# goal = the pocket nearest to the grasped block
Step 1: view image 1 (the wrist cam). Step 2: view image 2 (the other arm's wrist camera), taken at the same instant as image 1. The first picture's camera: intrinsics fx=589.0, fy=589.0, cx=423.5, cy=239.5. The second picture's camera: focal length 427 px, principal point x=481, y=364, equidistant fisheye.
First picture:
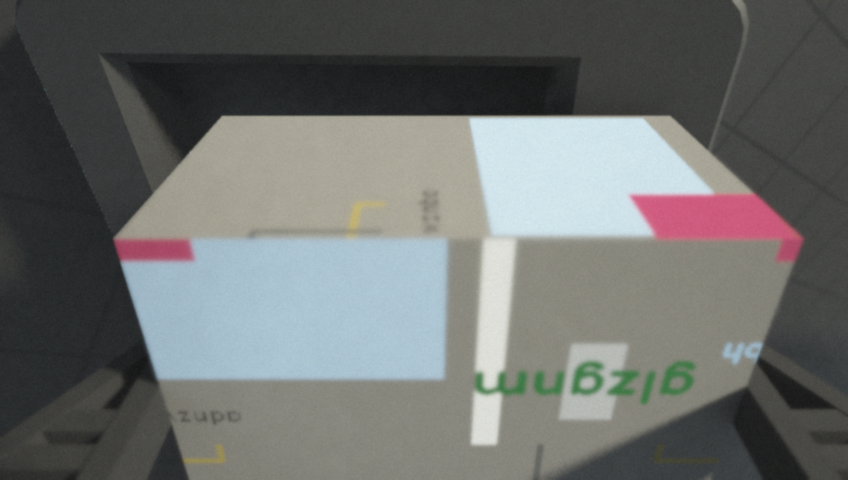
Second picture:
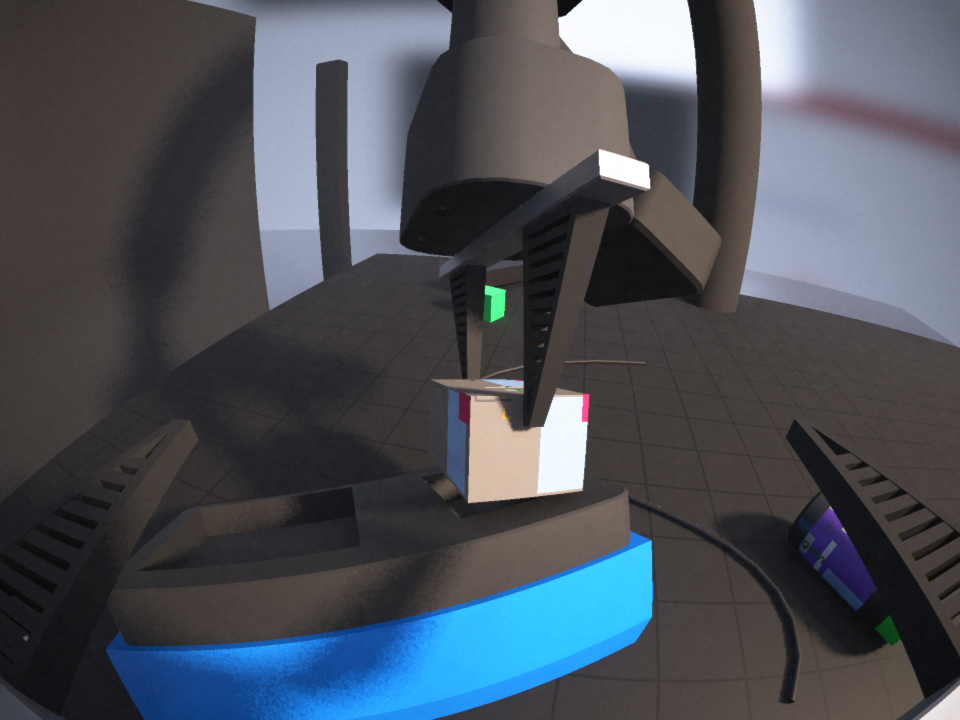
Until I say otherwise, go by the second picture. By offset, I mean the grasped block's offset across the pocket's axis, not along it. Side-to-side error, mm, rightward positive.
2 mm
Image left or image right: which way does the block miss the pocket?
Image right
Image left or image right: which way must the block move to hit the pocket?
Image left
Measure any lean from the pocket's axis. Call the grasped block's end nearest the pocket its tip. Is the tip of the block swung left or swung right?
It's swung left.
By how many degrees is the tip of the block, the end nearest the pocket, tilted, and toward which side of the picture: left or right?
10° to the left
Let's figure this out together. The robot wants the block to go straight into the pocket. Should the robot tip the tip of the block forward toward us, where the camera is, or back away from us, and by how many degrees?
Forward toward us, 2 degrees.
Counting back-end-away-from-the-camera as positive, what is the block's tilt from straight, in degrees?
-2 degrees
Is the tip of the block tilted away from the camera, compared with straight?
Yes
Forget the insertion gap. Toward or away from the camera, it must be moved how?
Away from the camera
